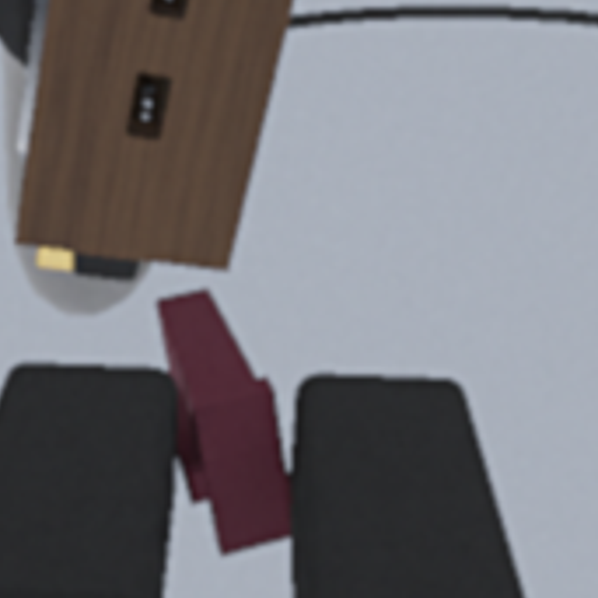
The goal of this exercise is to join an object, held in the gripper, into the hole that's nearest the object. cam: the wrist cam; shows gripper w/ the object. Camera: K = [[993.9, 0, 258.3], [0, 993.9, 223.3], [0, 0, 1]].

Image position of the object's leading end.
(190, 342)
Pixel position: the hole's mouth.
(148, 106)
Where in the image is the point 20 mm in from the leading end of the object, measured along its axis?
(243, 465)
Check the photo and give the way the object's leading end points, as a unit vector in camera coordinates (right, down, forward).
[-0.23, -0.27, 0.93]
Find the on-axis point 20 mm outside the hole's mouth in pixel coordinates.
(161, 156)
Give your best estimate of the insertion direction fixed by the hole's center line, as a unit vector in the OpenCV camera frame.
[-0.17, -0.41, 0.89]
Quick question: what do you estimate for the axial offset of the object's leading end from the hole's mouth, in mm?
66.4 mm
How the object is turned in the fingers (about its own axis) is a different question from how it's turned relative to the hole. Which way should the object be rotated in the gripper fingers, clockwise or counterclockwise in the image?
Clockwise
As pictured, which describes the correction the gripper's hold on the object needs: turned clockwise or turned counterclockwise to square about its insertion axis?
It needs to be turned clockwise.
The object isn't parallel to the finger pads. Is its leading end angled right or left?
left
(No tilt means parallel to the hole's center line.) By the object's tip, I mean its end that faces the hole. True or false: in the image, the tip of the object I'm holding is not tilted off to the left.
False
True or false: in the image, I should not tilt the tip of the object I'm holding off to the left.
True
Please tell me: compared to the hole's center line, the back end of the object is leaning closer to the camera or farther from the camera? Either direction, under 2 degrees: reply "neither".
closer
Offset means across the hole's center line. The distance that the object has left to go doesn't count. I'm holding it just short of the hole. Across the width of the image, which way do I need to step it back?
To the right.
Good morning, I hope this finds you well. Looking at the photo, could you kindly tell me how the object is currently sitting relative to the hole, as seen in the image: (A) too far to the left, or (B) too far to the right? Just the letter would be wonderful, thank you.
A
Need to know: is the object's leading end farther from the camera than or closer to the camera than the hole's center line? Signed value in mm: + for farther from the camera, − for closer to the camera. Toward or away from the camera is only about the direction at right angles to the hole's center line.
-1.7
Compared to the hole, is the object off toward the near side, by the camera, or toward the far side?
Toward the near side, 1.7 mm.
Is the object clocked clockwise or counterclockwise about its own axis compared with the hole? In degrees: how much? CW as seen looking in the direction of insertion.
counterclockwise, 20 degrees
